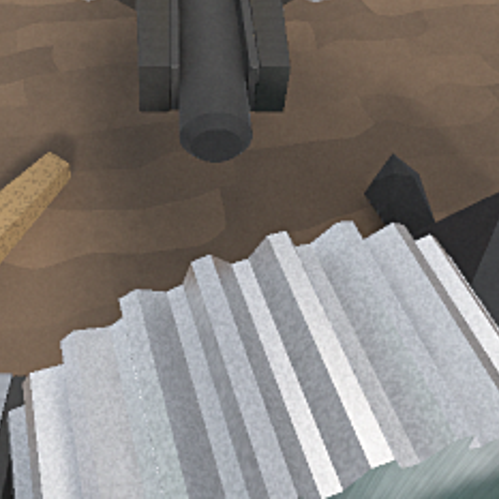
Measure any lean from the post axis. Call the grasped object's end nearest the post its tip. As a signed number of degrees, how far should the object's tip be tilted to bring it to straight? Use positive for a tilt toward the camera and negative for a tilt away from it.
-2°
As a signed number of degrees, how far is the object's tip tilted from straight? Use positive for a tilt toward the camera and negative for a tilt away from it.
+2°
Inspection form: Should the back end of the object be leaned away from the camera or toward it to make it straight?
The back end should be leaned 2° toward the camera.
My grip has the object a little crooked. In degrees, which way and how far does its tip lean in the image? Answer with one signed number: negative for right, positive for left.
16°
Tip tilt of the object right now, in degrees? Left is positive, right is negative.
+16°
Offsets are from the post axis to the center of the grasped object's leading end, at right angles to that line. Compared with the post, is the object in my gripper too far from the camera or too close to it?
It's too close to the camera.
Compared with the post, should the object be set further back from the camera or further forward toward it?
Further back
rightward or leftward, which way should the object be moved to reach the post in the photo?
leftward
